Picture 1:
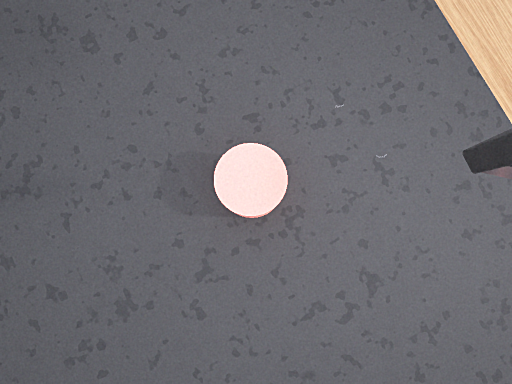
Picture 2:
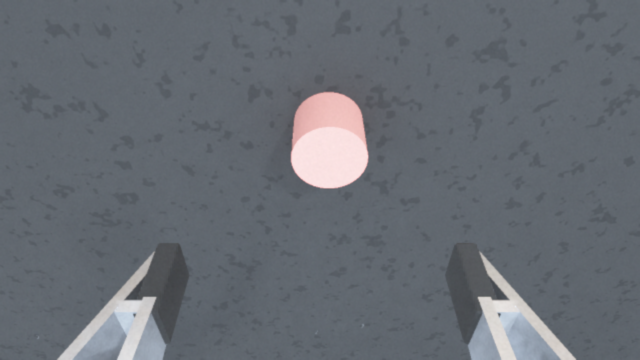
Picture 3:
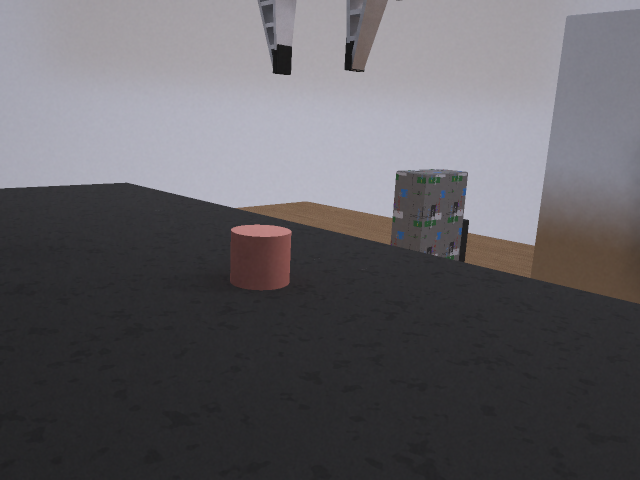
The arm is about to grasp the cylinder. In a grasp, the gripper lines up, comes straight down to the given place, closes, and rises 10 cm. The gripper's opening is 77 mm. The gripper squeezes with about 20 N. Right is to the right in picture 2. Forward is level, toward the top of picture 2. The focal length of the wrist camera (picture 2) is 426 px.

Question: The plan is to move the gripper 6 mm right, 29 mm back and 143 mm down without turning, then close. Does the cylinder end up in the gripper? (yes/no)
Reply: no
